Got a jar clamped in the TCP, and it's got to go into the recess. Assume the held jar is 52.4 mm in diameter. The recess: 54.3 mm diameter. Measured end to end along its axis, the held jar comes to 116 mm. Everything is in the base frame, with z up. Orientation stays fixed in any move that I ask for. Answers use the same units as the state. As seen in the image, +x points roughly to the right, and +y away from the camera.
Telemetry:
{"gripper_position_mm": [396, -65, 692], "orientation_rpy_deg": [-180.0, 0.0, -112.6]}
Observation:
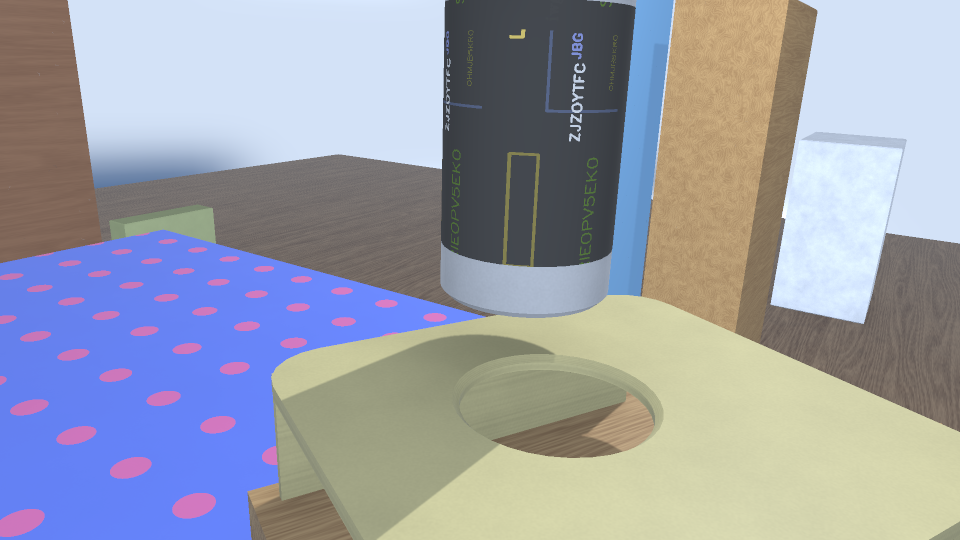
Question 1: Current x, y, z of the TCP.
[396, -65, 692]
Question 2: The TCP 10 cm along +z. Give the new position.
[396, -65, 792]
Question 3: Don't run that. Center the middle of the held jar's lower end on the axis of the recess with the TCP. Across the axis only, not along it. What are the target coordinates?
[404, -97, 692]
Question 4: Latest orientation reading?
[-180.0, 0.0, -112.6]
